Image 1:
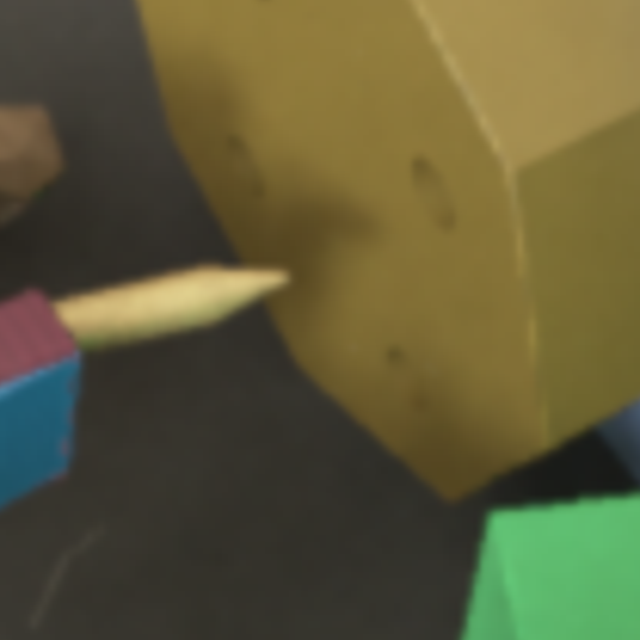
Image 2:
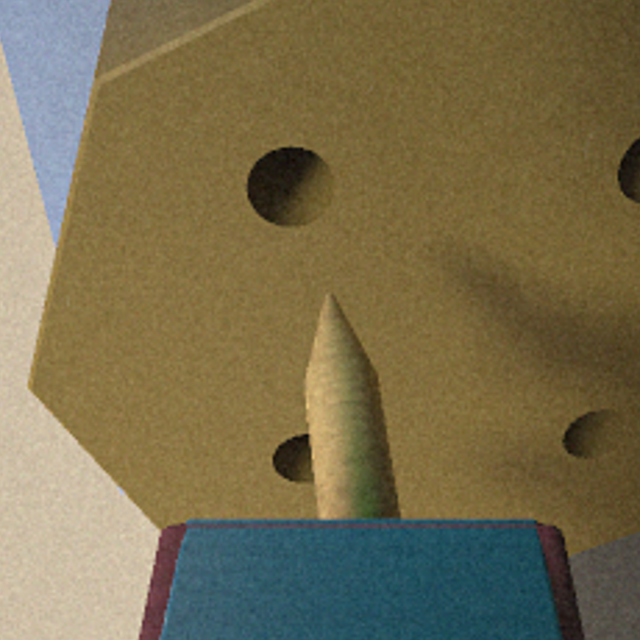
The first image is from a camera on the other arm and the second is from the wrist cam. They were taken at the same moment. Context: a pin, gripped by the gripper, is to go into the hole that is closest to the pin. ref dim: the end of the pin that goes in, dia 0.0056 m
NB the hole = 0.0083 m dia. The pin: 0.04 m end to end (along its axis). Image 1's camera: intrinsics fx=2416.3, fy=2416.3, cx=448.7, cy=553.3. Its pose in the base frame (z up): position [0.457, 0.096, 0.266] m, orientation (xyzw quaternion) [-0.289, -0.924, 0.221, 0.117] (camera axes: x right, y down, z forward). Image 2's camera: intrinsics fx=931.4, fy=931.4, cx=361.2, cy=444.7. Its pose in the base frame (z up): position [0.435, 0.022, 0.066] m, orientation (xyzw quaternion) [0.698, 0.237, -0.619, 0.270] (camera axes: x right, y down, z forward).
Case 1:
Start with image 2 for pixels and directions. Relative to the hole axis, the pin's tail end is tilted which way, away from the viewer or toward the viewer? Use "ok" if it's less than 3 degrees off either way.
away

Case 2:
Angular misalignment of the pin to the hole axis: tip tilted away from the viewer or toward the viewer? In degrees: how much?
toward, 14.7 degrees

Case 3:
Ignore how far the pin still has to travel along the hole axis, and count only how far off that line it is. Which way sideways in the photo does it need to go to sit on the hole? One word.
left

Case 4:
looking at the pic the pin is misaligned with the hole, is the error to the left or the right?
to the right
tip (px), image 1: (287, 276)
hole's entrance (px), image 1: (433, 193)
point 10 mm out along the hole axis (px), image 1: (352, 233)
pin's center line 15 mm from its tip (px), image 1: (145, 310)
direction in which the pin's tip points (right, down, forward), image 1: [0.94, -0.25, 0.23]
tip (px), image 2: (329, 296)
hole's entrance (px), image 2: (291, 188)
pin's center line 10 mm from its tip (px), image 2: (343, 399)
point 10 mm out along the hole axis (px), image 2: (298, 245)
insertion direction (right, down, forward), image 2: [-0.12, -0.69, 0.71]
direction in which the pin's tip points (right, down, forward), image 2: [-0.12, -0.85, 0.51]
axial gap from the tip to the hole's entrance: 17.9 mm
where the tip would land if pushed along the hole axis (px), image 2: (311, 186)
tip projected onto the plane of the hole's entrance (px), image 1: (431, 204)
